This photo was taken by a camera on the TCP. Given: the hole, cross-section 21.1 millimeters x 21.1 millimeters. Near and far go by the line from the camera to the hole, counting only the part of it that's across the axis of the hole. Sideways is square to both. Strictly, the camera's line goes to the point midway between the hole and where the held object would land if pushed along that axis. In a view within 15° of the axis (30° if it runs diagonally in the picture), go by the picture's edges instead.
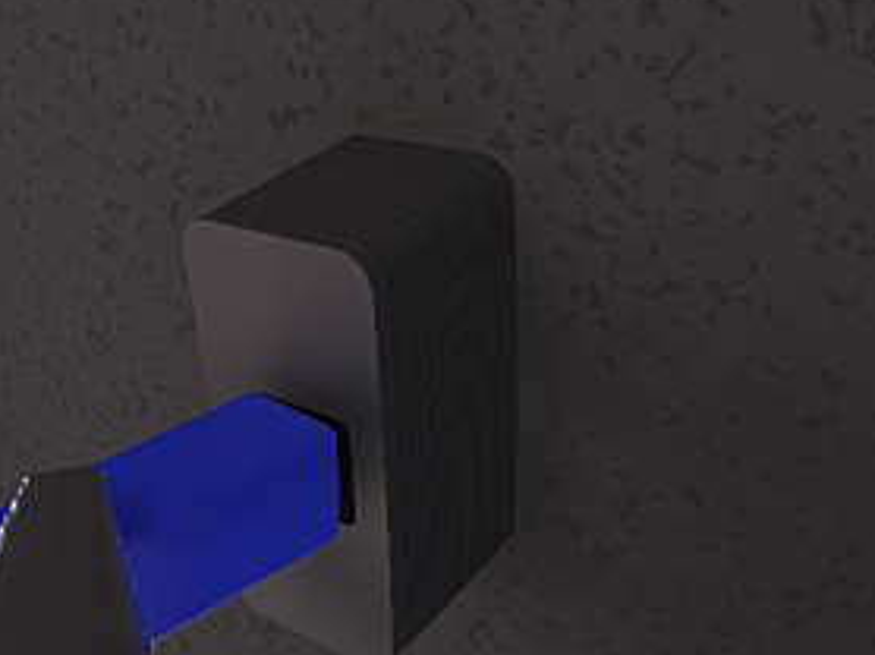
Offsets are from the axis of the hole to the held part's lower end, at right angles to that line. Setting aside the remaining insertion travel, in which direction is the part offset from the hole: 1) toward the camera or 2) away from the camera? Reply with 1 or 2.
1
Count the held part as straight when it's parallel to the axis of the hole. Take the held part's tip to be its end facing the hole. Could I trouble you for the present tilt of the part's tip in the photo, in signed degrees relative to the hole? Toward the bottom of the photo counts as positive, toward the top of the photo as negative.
+9°
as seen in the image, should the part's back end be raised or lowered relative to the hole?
it should be lowered.
